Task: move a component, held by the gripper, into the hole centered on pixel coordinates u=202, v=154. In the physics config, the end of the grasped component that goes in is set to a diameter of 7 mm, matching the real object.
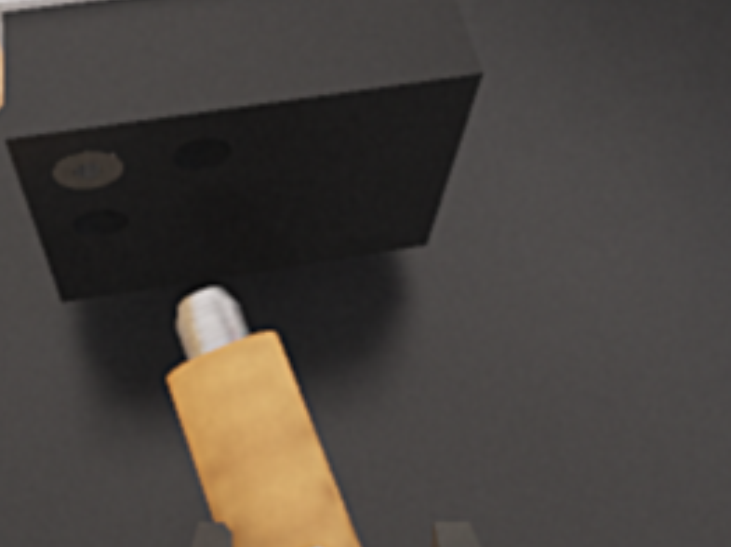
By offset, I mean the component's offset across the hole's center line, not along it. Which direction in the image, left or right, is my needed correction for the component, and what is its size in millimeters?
Right, 3 mm
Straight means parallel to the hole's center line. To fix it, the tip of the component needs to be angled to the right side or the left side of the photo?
It needs to be angled to the right side.
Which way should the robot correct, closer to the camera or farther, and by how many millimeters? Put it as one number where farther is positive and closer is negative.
+11 mm
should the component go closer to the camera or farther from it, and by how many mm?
farther from the camera, 11 mm
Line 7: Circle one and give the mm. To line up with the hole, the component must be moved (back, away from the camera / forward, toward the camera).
Back, away from the camera, 11 mm
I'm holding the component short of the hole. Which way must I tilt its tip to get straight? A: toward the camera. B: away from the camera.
B
